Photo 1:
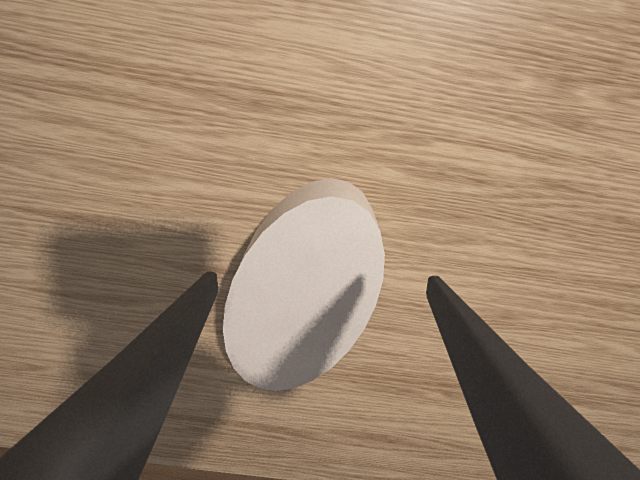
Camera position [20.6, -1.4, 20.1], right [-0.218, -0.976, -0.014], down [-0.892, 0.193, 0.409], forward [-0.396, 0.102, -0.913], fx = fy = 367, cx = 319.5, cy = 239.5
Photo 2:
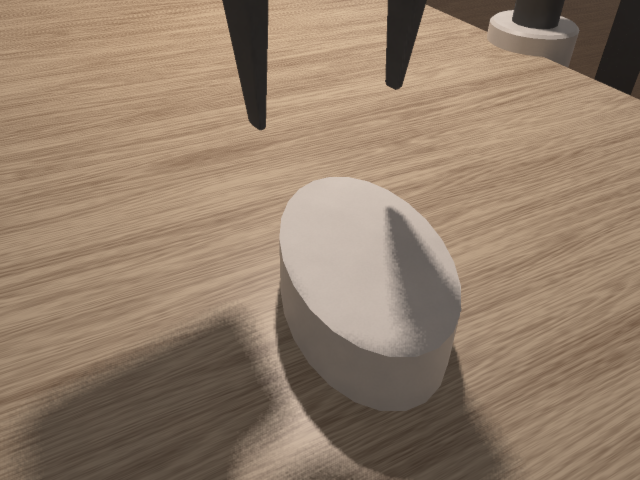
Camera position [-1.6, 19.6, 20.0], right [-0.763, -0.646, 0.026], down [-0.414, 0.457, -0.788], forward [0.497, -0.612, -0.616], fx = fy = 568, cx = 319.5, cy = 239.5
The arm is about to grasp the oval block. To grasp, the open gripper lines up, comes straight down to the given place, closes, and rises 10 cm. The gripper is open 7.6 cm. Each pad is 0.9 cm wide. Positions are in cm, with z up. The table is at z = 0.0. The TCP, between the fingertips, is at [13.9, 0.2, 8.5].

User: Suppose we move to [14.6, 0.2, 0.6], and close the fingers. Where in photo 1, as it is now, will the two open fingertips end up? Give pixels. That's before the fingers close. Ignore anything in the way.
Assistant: [251, 197] and [389, 199]

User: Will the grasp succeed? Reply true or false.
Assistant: false

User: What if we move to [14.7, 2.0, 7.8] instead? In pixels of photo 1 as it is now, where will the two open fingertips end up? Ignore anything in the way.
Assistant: [169, 263] and [370, 267]

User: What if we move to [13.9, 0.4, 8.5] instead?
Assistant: [211, 282] and [420, 286]

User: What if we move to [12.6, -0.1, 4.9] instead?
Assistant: [252, 263] and [415, 266]

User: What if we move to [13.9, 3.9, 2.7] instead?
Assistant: [180, 236] and [327, 239]
